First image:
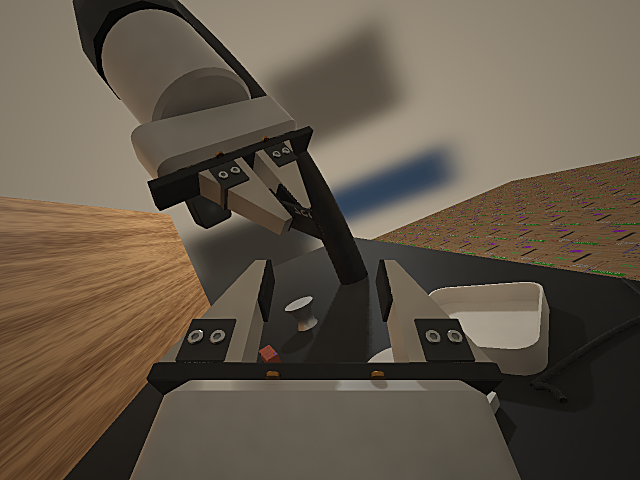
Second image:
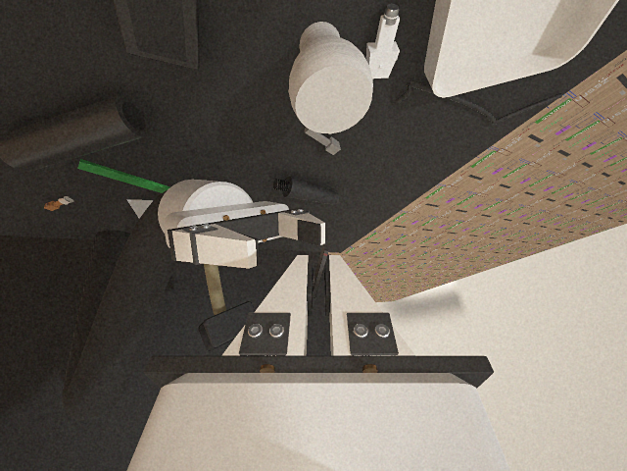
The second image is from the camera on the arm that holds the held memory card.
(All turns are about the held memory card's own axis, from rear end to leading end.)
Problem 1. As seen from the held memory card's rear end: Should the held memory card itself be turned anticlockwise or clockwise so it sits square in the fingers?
anticlockwise

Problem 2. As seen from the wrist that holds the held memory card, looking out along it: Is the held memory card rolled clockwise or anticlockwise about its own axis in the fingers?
clockwise

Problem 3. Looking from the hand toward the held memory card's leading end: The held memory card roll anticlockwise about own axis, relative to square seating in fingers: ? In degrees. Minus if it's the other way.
-16
